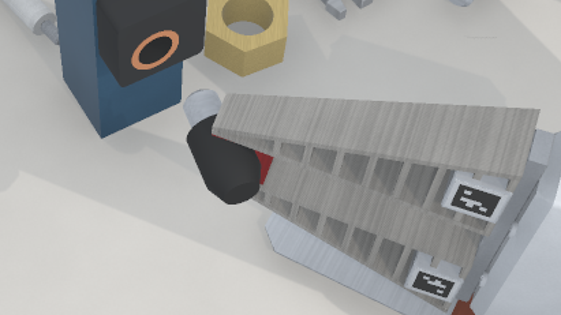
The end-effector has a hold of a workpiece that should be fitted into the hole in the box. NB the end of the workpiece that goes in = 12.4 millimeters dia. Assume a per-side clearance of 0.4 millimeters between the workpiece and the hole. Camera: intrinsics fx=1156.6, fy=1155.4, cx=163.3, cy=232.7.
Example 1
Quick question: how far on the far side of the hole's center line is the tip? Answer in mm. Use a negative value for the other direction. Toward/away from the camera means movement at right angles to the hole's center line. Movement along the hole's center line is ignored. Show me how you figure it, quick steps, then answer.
Tip at (198,97), hole at (155,50)
Gap along the axis ≈ 23.3 mm
Pushed straight in, it lands at (164,47)
Its miss has a component of 2.9 px to the far side
Scale that way ≈ 1.56 px/mm
Offset = 2.9 / 1.56 = 1.9 mm
=> 1.9
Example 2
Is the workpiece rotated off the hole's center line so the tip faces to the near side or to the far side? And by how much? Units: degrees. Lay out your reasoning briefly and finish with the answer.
If it were straight, the workpiece would be seen about 61° from end-on
It's seen about 58° from end-on
Its tail end leans 61 - 58 = 3° to the near side, so its tip points to the far side
=> Far side, 3 degrees
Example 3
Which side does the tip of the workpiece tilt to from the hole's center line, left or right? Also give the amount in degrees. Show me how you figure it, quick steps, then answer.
Tip at (198,97)
30 mm back along its center line: (231,170)
If it were straight, that would be at (245,165)
The difference has a component of 14.6 px left
At about 3.13 px/mm, that's 14.6 / 3.13 = 4.7 mm
Its tail end leans asin(4.7 / 30) = 9° that way, so its tip points right
=> Right, 9 degrees
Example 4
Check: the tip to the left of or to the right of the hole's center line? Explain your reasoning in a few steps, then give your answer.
Tip at (198,97), hole at (155,50)
Gap along the axis ≈ 23.3 mm
Pushed straight in, it lands at (164,47)
Its miss has a component of 8.5 px right
Scale that way ≈ 2.96 px/mm
Offset = 8.5 / 2.96 = 2.9 mm
=> Right
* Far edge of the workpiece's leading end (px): (202,103)
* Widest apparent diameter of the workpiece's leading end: 26 px
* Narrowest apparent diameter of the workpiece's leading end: 14 px
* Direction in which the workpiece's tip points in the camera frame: [-0.34, -0.83, 0.45]
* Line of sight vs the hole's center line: 58 degrees
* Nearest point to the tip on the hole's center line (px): (189,100)
